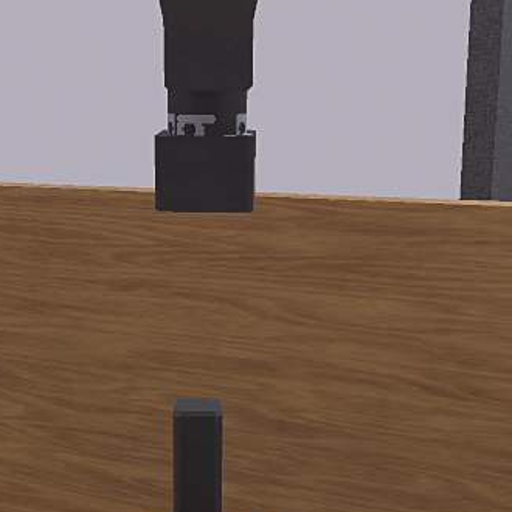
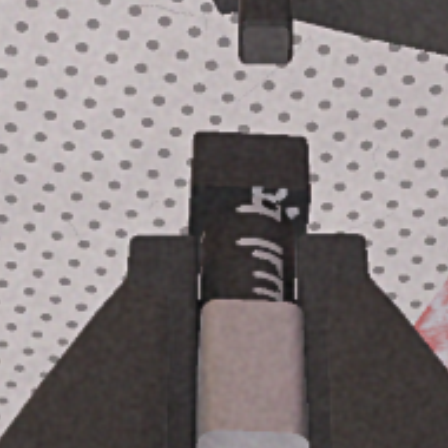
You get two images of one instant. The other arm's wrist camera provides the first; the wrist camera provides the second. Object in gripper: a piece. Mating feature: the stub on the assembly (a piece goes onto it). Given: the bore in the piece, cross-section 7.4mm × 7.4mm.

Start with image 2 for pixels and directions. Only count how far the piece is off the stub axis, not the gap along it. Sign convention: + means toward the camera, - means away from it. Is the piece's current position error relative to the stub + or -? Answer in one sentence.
The error is +.
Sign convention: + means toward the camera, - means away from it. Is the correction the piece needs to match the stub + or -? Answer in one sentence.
The correction is -.
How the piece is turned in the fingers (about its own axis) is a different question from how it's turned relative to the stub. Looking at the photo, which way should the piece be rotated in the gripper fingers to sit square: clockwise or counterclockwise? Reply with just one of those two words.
counterclockwise
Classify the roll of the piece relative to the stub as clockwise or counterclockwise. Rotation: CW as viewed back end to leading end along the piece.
Clockwise
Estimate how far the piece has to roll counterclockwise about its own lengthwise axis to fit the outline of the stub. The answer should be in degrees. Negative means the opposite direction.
4
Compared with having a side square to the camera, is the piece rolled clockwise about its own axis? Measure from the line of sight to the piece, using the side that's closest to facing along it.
Yes
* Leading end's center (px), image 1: (206, 205)
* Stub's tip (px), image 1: (197, 404)
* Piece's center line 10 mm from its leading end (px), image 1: (207, 127)
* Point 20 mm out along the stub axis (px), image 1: (197, 260)
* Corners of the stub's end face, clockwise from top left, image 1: (177, 397), (217, 397), (218, 410), (176, 410)
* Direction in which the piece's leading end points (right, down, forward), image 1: [0.00, 0.95, 0.33]
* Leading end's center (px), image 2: (247, 175)
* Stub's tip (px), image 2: (265, 45)
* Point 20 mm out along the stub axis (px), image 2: (268, 146)
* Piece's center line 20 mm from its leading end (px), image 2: (248, 305)
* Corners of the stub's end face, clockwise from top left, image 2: (243, 27), (288, 27), (288, 63), (243, 64)
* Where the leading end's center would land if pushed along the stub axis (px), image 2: (246, 37)
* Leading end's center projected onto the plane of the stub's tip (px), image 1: (206, 398)
